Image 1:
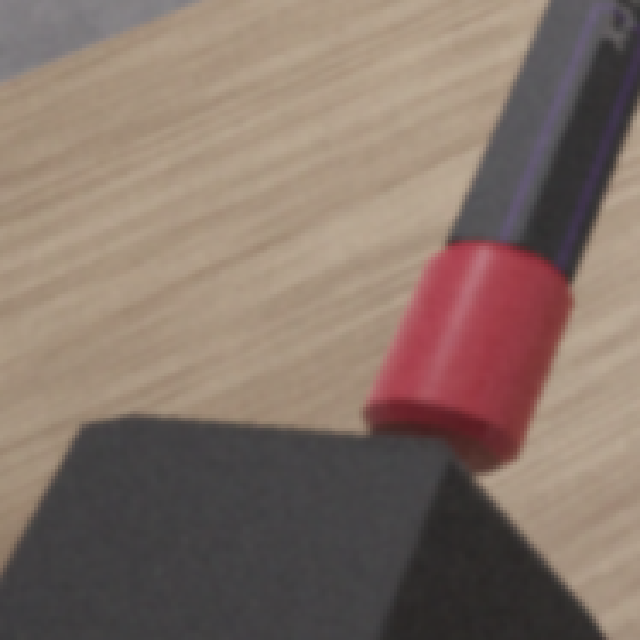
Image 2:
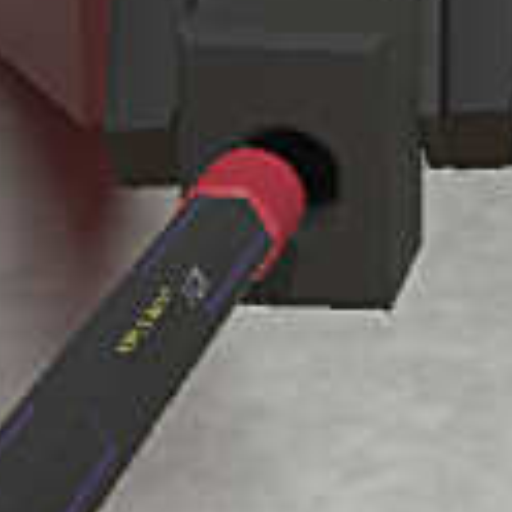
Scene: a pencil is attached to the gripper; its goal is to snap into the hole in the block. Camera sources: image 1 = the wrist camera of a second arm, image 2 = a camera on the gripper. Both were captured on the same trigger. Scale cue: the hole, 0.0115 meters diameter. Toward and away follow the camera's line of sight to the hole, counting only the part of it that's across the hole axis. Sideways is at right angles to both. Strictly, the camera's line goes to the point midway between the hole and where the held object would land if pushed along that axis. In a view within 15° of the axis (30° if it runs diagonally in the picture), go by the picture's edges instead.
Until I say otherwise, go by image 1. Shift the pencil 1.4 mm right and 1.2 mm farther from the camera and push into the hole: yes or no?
No. That move goes the wrong way. Shift the pencil 1.4 mm left and 1.2 mm farther from the camera. Then guide it straight in.
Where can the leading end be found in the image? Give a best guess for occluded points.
(435, 449)
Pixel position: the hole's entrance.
(382, 524)
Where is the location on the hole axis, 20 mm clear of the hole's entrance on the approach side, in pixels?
(490, 255)
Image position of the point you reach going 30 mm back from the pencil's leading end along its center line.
(580, 84)
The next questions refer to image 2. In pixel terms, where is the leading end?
(254, 195)
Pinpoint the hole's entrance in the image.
(283, 183)
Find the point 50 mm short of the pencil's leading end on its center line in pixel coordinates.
(101, 402)
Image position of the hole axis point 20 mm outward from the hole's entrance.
(235, 250)
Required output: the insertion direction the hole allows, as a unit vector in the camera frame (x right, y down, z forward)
[0.02, -0.22, 0.98]
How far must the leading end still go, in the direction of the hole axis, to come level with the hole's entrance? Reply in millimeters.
5.2 mm
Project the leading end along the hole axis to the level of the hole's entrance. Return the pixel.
(266, 179)
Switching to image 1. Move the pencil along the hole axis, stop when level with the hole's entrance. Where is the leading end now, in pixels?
(406, 525)
